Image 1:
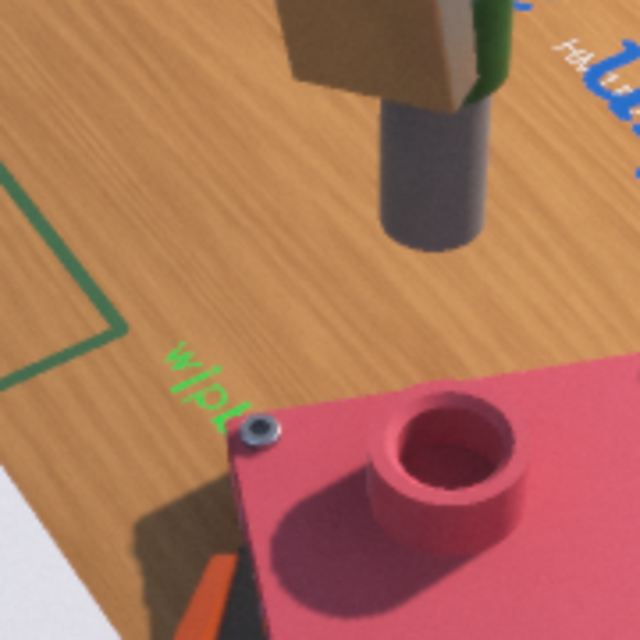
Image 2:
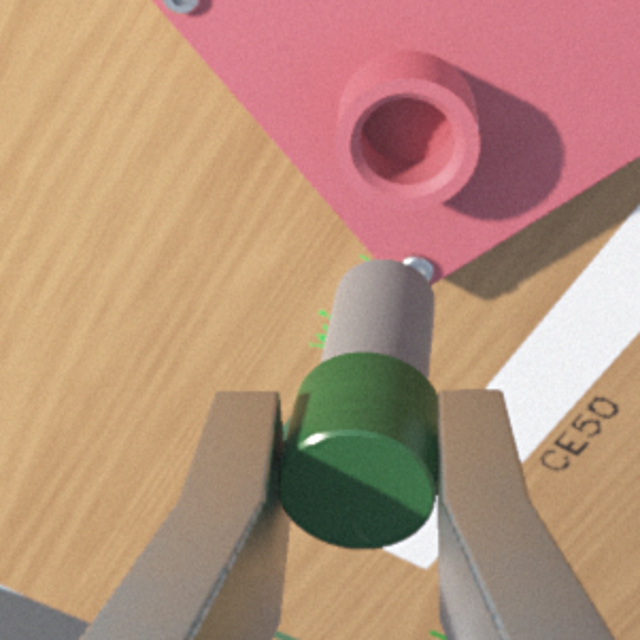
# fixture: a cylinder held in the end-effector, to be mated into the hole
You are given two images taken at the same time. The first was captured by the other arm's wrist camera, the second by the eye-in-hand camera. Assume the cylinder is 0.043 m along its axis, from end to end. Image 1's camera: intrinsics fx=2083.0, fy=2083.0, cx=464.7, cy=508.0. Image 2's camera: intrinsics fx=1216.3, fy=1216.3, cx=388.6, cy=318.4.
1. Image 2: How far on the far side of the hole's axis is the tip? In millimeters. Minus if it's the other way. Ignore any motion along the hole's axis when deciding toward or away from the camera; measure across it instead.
5.0

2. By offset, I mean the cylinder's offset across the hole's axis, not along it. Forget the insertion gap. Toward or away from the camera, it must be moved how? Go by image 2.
Toward the camera

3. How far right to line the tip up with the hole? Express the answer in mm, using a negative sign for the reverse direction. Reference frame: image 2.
3.1

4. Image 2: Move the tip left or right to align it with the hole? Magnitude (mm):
Right, 3.1 mm

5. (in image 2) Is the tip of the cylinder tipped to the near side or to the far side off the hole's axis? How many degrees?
Near side, 1°

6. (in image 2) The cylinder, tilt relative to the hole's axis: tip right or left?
Right

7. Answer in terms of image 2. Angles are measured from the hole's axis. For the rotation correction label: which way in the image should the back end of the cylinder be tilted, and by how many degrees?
Right, 4°

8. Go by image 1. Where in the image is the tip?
[432, 216]

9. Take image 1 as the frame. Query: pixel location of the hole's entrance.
[449, 440]

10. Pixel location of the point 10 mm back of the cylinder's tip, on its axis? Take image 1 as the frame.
[433, 161]

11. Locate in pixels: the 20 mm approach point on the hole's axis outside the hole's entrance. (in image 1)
[452, 355]

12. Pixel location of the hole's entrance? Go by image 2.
[407, 146]

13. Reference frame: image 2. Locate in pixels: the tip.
[385, 301]

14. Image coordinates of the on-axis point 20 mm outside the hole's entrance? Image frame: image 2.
[406, 198]

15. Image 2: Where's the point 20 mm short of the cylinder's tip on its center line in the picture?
[372, 382]

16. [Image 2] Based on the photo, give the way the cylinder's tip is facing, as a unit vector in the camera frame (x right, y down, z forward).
[0.08, -0.56, 0.82]

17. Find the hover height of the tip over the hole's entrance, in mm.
43.7 mm

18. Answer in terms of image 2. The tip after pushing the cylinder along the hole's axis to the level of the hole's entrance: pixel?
[389, 171]

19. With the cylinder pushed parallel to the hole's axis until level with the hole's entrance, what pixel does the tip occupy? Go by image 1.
[429, 416]
